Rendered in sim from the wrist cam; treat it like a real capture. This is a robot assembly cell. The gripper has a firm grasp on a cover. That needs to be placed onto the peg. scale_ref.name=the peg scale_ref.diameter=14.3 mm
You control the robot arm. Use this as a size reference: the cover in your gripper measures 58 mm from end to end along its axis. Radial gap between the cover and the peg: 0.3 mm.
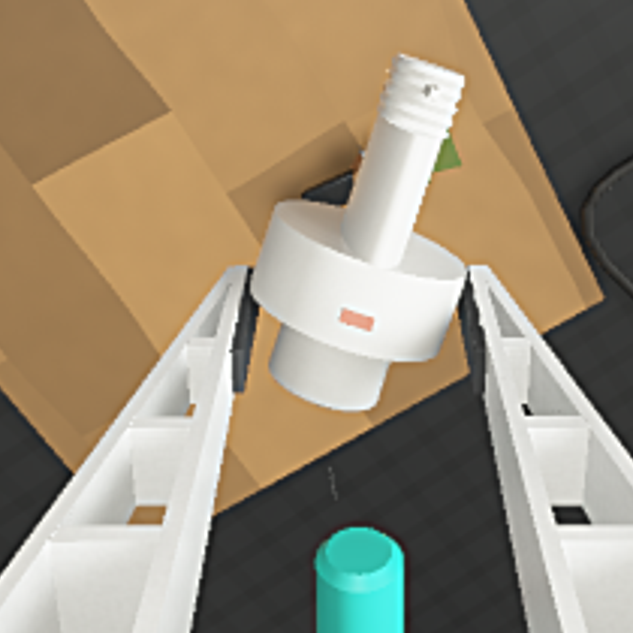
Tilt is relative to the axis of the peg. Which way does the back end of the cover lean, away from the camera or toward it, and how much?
Away from the camera, 8.2 degrees.
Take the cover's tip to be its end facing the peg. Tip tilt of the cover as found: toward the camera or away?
As found, the tip is tilted 8.2° toward the camera.
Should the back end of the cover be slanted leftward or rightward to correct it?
It should be slanted leftward.
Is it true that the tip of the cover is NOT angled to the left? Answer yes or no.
no
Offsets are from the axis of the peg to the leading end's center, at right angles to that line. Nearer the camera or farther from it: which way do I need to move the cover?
Nearer the camera.
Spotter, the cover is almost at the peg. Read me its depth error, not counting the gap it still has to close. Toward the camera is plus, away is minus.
-15.3 mm
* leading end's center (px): (322, 381)
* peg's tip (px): (359, 550)
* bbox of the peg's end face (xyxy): [326, 527, 392, 574]
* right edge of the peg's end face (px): (392, 549)
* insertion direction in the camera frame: [0.01, 0.97, 0.24]
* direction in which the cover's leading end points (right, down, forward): [-0.31, 0.95, 0.09]
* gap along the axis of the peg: 21.5 mm
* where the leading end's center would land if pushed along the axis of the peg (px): (323, 489)
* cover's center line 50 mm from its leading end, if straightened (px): (317, 102)
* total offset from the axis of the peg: 16.4 mm
